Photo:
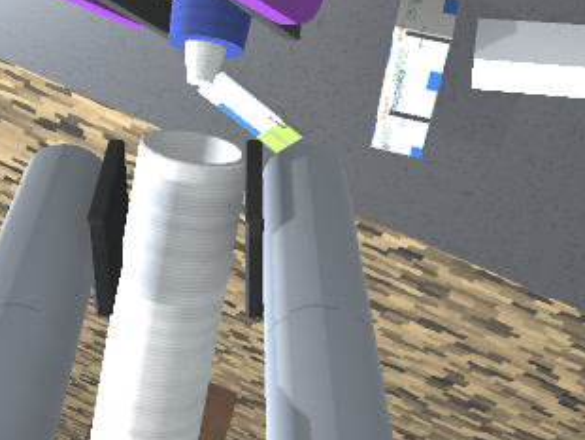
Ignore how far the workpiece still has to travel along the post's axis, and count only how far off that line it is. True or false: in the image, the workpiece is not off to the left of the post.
True
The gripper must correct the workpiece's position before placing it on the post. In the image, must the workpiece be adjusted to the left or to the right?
To the left
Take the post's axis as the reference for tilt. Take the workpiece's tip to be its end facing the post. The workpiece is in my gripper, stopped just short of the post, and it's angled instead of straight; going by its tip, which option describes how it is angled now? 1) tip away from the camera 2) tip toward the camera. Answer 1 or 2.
2
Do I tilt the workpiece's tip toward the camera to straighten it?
No.
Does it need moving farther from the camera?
No.
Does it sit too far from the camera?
Yes.
